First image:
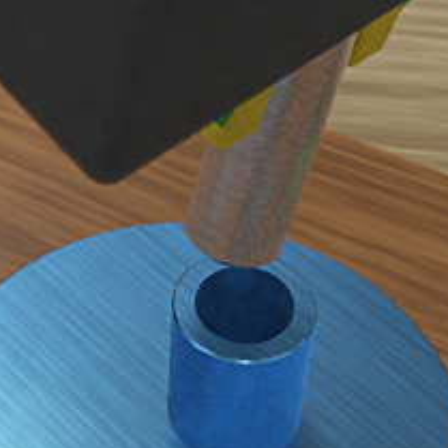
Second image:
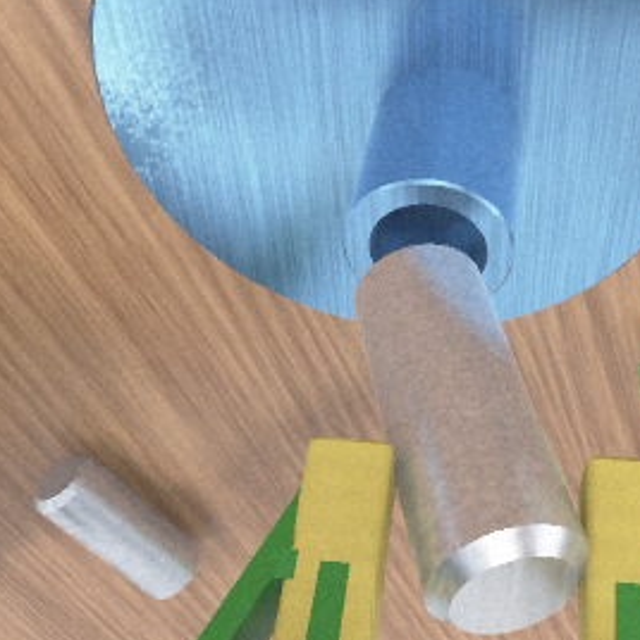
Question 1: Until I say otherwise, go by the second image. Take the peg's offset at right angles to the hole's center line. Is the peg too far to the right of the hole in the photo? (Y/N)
N
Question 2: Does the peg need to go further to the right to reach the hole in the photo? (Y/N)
Y
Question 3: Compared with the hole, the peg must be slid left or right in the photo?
Right
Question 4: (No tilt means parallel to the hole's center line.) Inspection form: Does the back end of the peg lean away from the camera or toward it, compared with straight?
The back end leans 4° toward the camera.
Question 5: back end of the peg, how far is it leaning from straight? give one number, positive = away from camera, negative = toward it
-4°
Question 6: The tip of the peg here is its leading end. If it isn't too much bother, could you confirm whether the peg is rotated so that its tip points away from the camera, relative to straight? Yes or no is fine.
Yes
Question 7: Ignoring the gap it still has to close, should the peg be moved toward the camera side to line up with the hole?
No
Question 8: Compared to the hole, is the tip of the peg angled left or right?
Left.
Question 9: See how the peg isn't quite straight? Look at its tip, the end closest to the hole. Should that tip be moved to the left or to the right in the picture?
Right
